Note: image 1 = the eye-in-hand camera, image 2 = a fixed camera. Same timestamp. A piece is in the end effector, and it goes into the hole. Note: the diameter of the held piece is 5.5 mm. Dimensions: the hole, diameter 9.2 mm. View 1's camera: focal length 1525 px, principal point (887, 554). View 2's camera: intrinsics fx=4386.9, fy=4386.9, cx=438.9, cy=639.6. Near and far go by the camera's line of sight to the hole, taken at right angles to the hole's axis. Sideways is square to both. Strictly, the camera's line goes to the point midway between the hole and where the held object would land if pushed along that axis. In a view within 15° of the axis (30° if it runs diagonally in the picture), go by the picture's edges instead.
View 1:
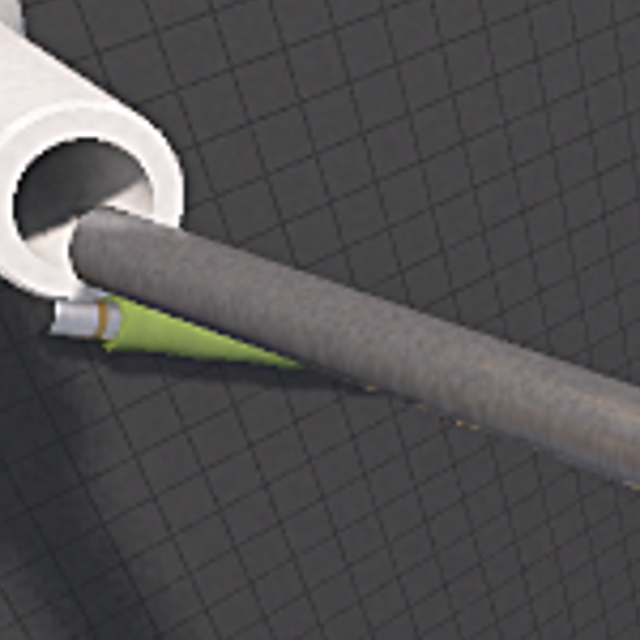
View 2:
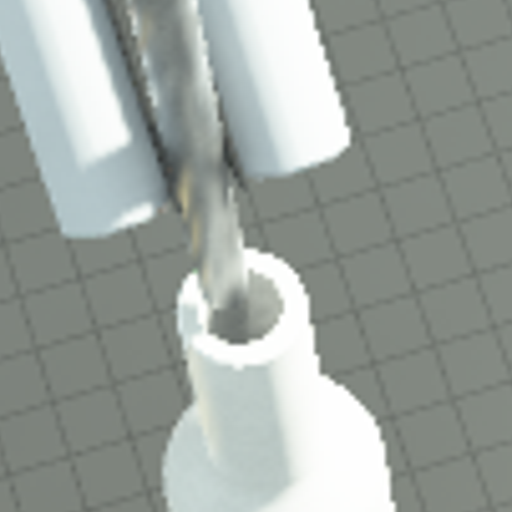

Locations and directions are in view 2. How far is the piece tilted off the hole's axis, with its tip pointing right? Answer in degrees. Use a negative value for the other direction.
0
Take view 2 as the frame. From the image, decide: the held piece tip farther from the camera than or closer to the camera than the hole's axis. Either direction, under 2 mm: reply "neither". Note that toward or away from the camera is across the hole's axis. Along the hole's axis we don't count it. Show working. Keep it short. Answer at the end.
View 2: tip at (223, 285), hole at (240, 306)
View 1: tip at (104, 247), hole at (85, 205)
Let g be the gap along the axis, d the offset away from view 2's camera, and s the offset to the right in view 2
s ≈ -1.3 mm
In view 2 it looks 2.6 mm out along the axis: 0.48 g + 0.88 d = 2.6
In view 1 it looks 2.4 mm out along the axis: 0.51 g - 0.48 d - 0.71 s = 2.4
Solving: g = 3.8 mm, d = 0.9 mm
So: neither
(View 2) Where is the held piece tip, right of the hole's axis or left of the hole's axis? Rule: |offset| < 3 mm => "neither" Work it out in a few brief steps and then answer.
Tip at (223, 285), hole at (240, 306)
Gap along the axis ≈ 3.8 mm
Pushed straight in, it lands at (227, 302)
Its miss has a component of 12.0 px left
Scale that way ≈ 9.42 px/mm
Offset = 12.0 / 9.42 = 1.3 mm
So: neither
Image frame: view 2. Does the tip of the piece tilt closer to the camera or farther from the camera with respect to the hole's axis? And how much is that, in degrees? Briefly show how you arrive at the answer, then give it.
Tip at (223, 285)
50 mm back along its center line: (200, 175)
If it were straight, that would be at (171, 35)
The difference has a component of 131.0 px closer to the camera
At about 9.12 px/mm, that's 131.0 / 9.12 = 14.4 mm
Its back end leans asin(14.4 / 50) = 17° that way, so its tip points farther from the camera
So: Farther, 17 deg
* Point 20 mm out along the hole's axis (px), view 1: (240, 323)
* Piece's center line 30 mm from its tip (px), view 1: (474, 379)
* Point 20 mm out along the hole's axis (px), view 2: (221, 214)
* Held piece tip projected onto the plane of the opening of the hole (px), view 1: (78, 226)
